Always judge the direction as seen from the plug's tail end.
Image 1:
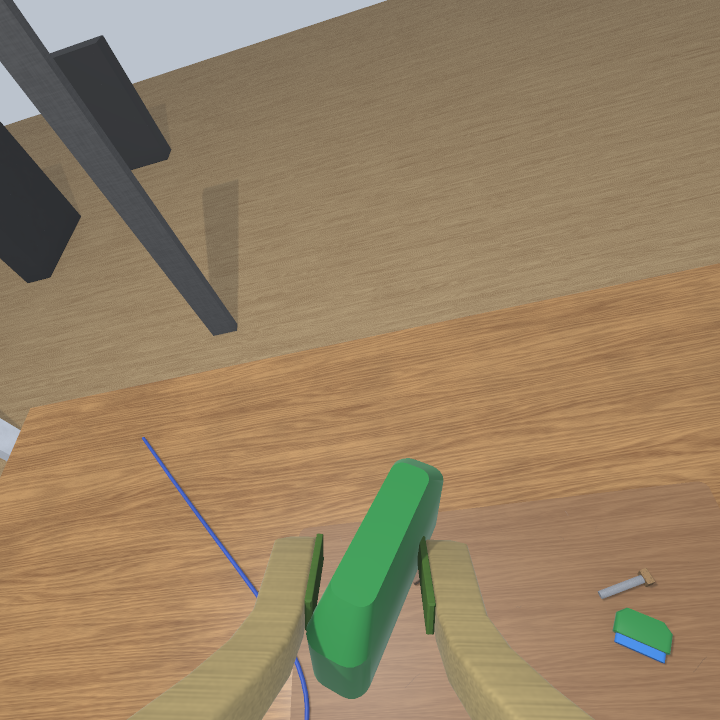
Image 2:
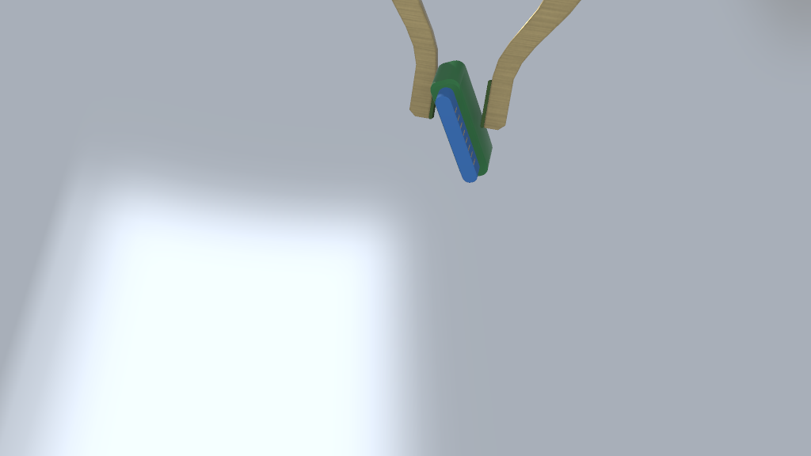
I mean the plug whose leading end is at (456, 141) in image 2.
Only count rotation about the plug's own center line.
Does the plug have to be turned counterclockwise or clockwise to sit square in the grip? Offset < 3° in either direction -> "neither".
Counterclockwise
